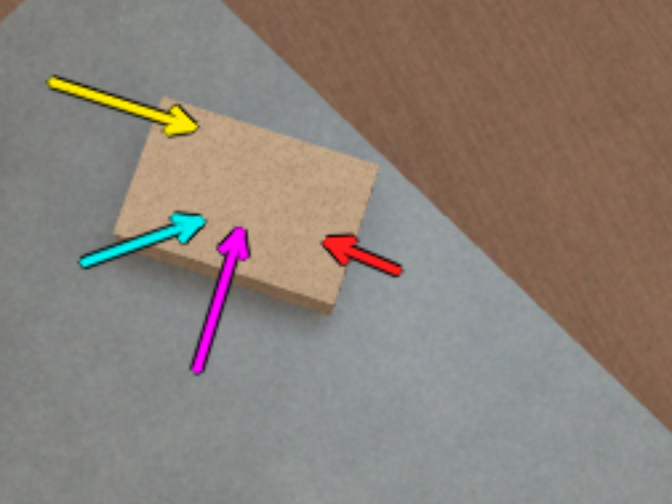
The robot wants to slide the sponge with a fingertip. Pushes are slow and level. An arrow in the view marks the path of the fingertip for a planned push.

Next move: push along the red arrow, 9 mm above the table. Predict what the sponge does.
It slides along with almost no turn.
